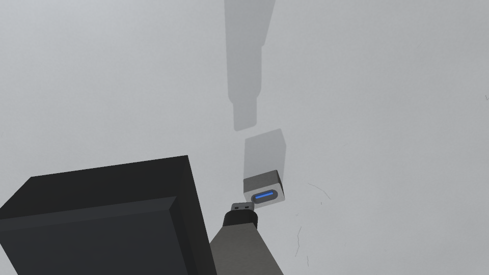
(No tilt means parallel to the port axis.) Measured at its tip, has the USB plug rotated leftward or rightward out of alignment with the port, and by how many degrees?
Rightward, 6°
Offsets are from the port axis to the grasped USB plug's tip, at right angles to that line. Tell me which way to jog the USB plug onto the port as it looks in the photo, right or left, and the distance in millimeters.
Right, 7.9 millimeters
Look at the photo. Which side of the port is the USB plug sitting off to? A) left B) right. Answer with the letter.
A
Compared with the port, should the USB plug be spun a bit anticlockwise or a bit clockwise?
anticlockwise
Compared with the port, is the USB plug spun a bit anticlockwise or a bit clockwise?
clockwise
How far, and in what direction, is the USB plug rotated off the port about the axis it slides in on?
10 degrees clockwise
